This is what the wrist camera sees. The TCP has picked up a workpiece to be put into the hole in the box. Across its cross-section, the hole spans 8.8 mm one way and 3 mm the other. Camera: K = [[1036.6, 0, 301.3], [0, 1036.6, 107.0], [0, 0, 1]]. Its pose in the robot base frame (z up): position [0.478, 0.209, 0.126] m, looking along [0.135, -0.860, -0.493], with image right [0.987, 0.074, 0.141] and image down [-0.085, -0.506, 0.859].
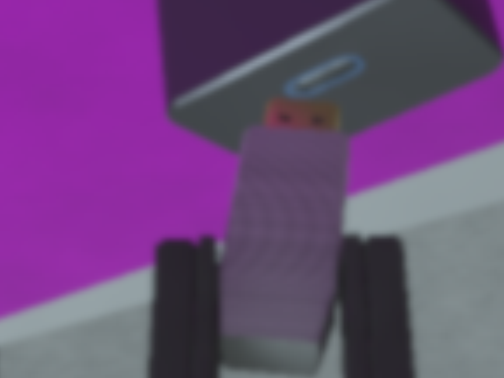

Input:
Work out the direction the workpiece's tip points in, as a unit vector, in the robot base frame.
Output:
[0.25, -0.27, -0.93]
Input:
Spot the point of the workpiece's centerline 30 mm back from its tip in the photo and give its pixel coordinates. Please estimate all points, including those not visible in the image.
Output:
(272, 331)
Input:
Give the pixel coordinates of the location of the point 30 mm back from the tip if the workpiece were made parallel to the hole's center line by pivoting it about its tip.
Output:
(347, 368)
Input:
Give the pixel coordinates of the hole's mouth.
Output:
(324, 76)
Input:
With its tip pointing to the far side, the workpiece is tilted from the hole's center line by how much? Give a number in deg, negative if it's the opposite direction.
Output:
+18
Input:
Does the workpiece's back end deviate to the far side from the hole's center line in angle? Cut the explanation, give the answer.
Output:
No
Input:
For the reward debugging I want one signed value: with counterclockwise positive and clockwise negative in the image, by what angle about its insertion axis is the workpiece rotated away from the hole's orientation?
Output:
-36°
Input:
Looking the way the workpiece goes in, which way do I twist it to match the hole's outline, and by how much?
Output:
Counterclockwise, 36°
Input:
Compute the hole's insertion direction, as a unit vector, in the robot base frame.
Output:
[0.00, 0.00, -1.00]
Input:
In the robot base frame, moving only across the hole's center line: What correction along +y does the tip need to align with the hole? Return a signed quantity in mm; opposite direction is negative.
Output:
-1
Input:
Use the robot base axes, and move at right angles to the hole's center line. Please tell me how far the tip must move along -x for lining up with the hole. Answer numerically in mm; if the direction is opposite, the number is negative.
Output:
-3
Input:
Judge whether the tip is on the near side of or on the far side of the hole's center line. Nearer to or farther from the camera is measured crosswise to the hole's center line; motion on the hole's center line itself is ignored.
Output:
Near side
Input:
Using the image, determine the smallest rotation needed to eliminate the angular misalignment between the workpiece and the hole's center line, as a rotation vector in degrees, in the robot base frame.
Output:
[16, 15, 0]
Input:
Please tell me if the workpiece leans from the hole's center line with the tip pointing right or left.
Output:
Right
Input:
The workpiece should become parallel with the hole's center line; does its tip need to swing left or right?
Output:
Left
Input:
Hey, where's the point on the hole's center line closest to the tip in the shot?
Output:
(330, 110)
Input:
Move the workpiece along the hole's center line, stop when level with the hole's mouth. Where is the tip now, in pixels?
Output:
(298, 72)
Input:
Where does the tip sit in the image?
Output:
(303, 106)
